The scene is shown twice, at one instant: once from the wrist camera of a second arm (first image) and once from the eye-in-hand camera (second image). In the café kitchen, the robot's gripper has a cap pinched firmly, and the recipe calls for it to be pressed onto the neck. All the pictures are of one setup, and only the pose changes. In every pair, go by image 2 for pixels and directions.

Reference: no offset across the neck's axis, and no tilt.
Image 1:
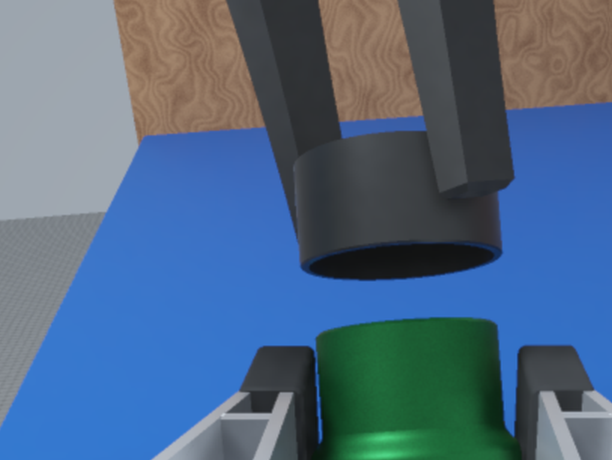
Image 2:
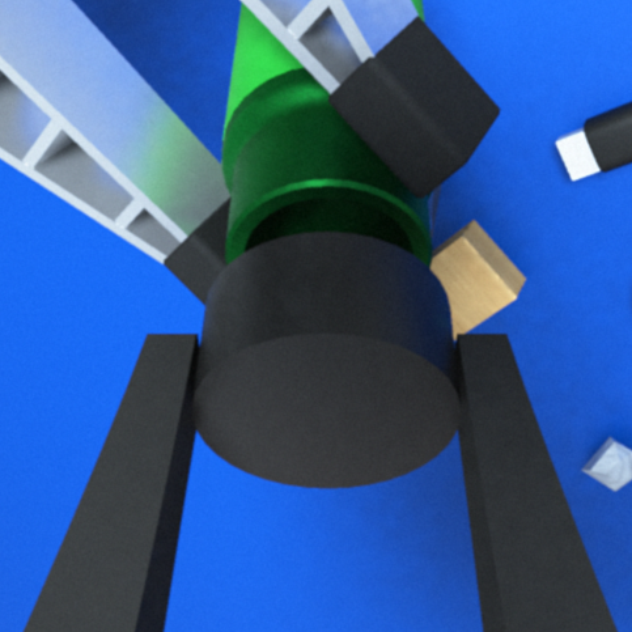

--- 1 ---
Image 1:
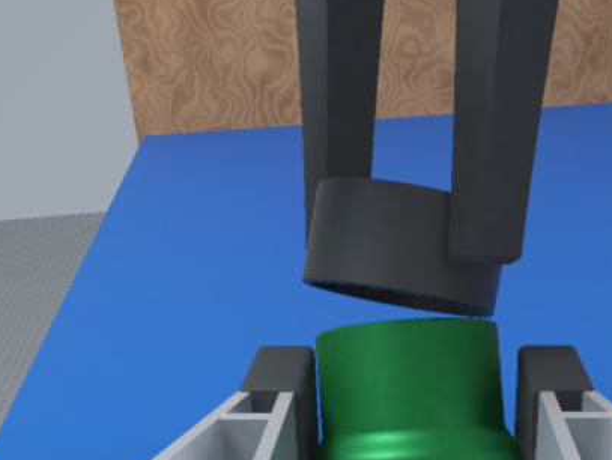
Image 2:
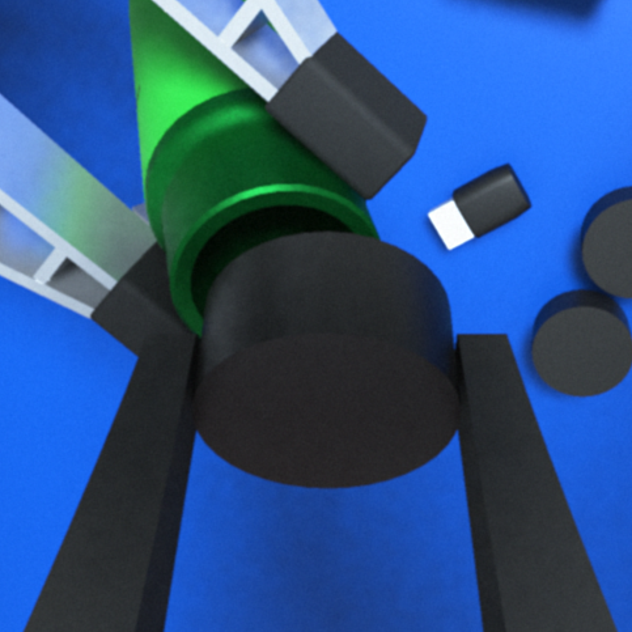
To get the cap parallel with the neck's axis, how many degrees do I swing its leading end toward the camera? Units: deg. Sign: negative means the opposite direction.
-6
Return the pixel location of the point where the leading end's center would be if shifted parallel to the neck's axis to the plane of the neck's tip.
x=320, y=293
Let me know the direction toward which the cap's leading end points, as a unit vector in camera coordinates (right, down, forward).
[0.00, -0.75, 0.66]

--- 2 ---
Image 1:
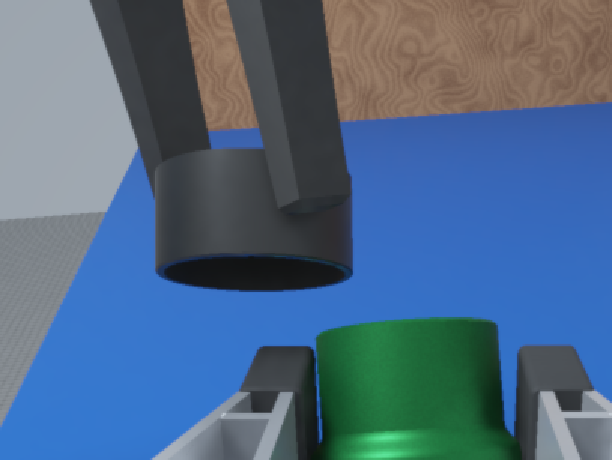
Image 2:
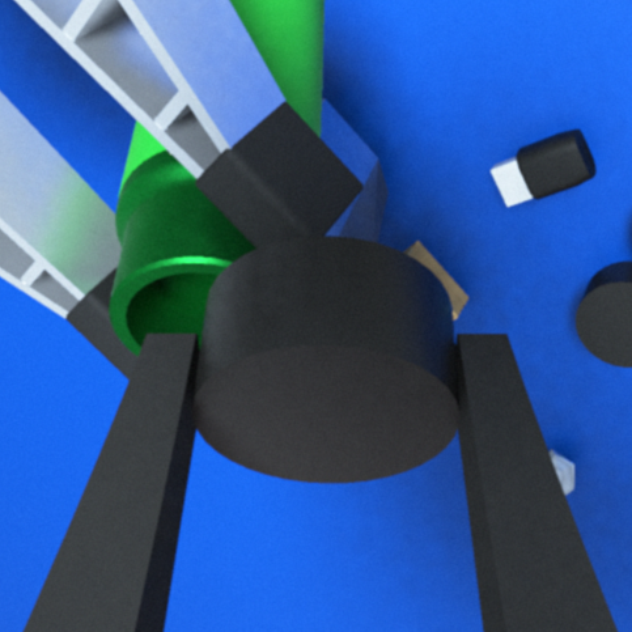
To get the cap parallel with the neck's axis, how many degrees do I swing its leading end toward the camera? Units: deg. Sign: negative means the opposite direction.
-3
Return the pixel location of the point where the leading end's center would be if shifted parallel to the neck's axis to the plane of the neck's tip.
x=330, y=255
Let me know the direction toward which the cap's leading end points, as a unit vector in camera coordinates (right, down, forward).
[0.02, -0.80, 0.61]
